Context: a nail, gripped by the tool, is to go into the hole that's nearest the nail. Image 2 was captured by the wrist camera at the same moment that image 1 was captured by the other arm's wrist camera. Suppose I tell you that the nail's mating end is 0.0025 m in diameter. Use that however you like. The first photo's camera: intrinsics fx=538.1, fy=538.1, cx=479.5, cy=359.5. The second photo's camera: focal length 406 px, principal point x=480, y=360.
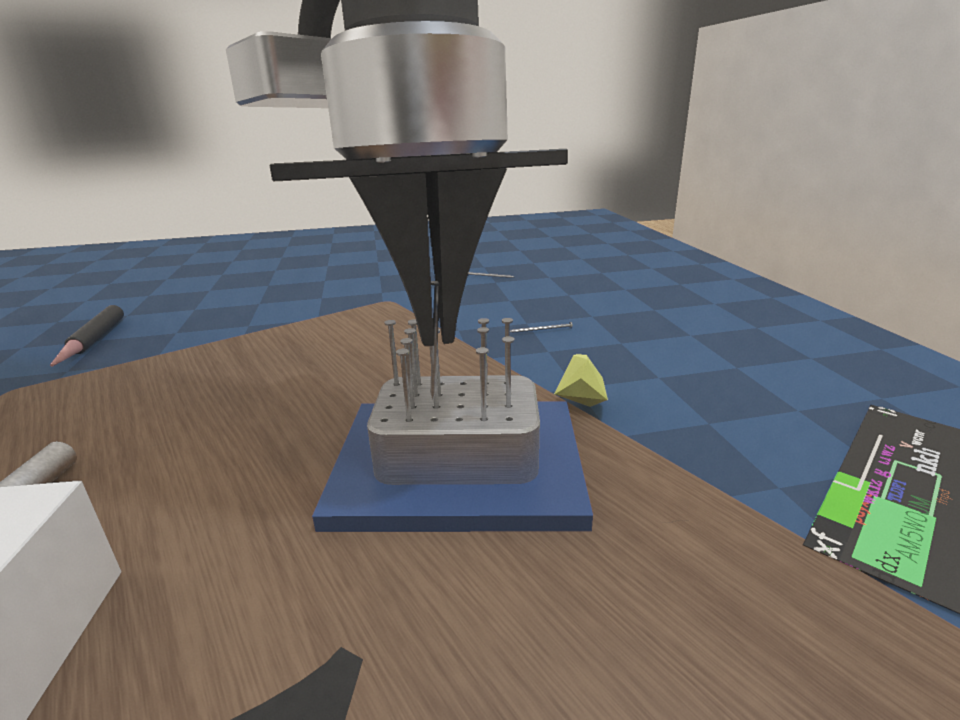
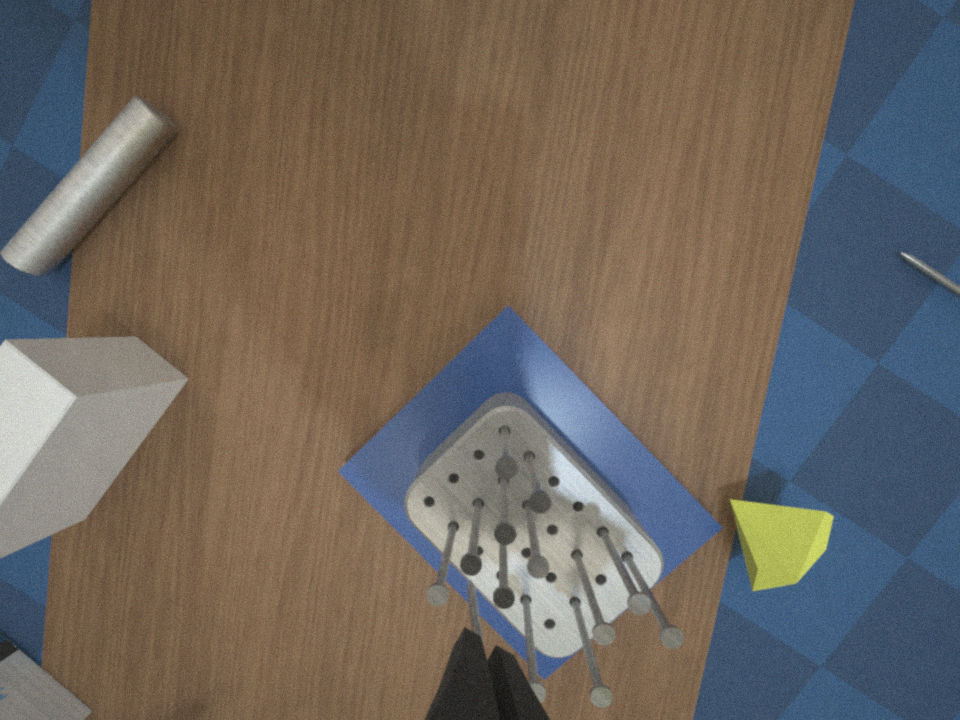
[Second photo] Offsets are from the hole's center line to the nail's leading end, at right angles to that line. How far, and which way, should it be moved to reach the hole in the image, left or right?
1.4 mm right
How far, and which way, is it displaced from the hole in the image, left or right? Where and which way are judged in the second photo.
1.4 mm left
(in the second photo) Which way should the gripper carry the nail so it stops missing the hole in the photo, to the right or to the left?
It should carry it to the right.
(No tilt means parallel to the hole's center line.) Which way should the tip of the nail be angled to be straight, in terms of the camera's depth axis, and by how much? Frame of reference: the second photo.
Toward the camera, 2°
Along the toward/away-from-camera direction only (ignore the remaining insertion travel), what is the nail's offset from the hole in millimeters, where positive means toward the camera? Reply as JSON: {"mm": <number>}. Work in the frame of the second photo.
{"mm": -2.3}
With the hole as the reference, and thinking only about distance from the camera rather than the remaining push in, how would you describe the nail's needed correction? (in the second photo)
Closer to the camera
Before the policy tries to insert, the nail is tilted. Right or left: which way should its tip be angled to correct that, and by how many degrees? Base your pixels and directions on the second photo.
Right, 8 degrees
